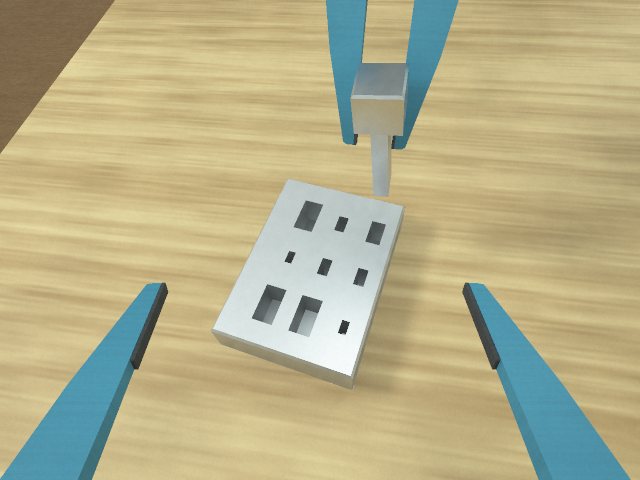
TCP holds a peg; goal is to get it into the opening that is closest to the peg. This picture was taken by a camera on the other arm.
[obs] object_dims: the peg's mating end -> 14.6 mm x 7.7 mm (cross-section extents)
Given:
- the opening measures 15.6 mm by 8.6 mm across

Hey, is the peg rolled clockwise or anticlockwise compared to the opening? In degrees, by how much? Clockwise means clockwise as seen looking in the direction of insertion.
anticlockwise, 8 deg
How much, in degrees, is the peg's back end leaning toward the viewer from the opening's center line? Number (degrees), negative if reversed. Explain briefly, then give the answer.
Lower end at [382, 185]
50 mm back along its center line: [381, 113]
If it were straight, that would be at [390, 109]
The difference has a component of 3.8 px toward the viewer
At about 1.6 px/mm, that's 3.8 / 1.6 = 2.4 mm
Its back end leans asin(2.4 / 50) = 3° that way, so its lower end points away from the viewer
So: 3
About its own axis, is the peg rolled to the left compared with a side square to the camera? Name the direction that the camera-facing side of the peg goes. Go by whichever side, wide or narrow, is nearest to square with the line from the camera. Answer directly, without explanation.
yes
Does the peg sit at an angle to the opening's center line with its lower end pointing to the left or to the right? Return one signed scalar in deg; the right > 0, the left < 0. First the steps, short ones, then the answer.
Lower end at [382, 185]
50 mm back along its center line: [381, 113]
If it were straight, that would be at [390, 109]
The difference has a component of 9.3 px to the left
At about 2.37 px/mm, that's 9.3 / 2.37 = 3.9 mm
Its back end leans asin(3.9 / 50) = 4° that way, so its lower end points to the right
So: 4
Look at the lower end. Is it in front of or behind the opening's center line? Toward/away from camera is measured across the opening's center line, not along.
behind
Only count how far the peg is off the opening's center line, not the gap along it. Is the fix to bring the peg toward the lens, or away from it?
Toward the lens, 4.8 mm.
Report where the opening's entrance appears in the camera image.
[375, 232]
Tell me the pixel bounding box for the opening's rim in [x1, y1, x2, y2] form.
[365, 221, 386, 245]
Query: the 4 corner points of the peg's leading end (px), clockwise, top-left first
[377, 173], [391, 174], [388, 196], [373, 195]
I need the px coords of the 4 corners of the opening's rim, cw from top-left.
[372, 221], [386, 224], [379, 245], [365, 241]
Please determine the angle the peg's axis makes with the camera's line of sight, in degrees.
37 deg
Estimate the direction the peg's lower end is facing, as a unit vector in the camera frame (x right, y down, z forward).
[0.15, 0.50, 0.85]
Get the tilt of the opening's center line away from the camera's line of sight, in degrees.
33 deg
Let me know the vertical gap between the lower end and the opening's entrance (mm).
39.1 mm
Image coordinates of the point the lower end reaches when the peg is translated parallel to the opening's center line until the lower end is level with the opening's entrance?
[377, 226]
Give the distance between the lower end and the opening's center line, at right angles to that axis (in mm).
4.8 mm
